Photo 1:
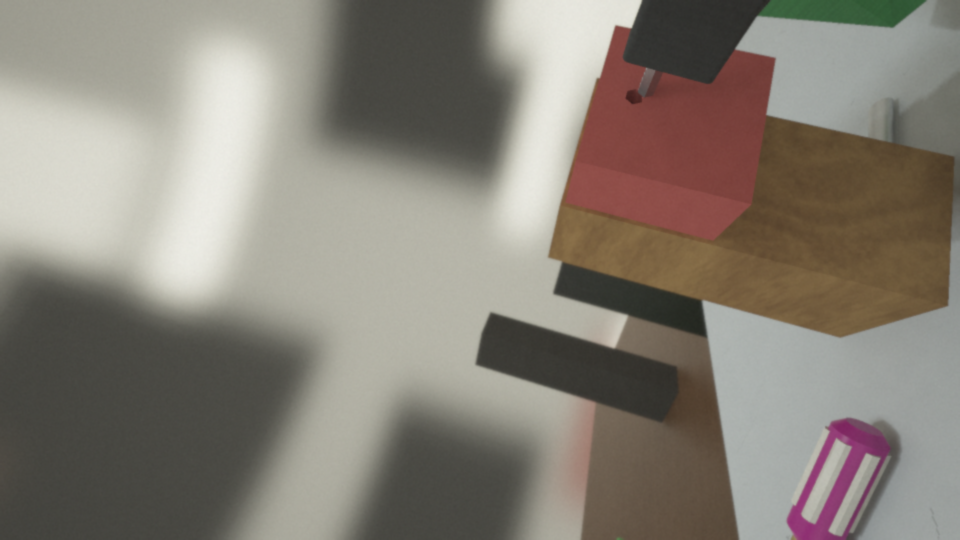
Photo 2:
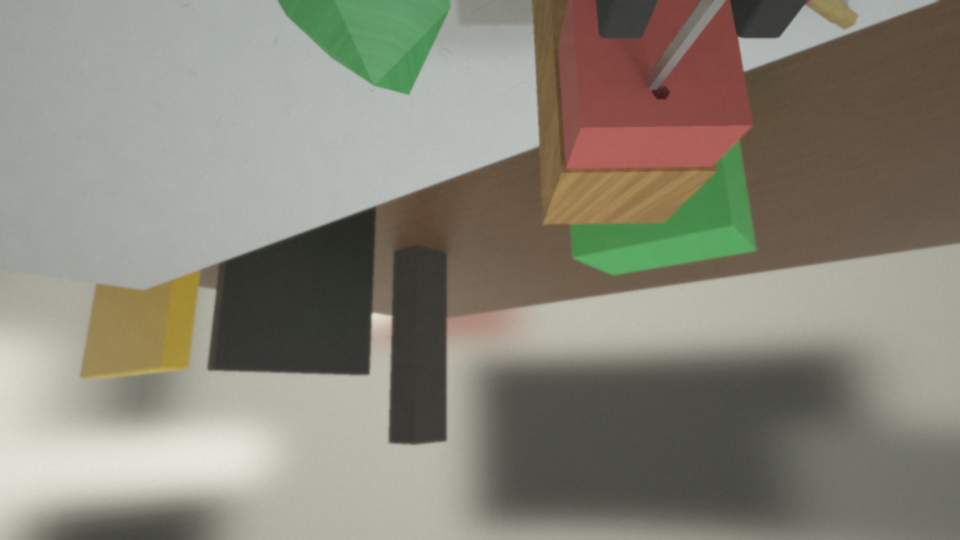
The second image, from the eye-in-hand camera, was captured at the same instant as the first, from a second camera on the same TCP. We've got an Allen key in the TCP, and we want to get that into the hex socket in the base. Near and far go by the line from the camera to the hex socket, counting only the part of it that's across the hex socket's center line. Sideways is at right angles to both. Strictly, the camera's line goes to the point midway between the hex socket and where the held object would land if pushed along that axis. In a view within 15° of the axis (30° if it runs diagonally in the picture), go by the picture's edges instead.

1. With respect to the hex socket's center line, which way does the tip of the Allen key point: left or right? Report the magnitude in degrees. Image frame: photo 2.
6° left
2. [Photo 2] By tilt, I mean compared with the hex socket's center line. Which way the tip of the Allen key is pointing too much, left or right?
It points too much to the left.
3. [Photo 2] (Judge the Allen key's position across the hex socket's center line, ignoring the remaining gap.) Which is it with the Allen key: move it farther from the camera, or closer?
Move it closer to the camera, 1 mm.
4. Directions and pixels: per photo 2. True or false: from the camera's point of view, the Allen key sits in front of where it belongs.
False
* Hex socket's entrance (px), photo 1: (634, 96)
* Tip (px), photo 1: (646, 90)
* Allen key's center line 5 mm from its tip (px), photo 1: (650, 80)
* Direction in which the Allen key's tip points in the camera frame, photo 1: [0.09, 0.21, 0.97]
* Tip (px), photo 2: (651, 83)
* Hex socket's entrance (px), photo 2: (660, 92)
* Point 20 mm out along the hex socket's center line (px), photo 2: (689, 43)
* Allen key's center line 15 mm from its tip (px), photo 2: (677, 47)
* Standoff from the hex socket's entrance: 0 mm
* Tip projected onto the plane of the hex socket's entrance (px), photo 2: (651, 83)
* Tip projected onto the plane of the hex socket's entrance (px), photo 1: (645, 91)
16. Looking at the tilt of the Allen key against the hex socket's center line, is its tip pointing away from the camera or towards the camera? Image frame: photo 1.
Away
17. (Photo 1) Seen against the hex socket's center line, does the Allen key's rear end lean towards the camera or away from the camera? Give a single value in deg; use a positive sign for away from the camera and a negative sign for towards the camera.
-7
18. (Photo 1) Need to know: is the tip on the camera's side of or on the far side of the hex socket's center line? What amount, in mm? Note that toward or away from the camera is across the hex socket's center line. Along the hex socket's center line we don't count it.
3 mm to the far side
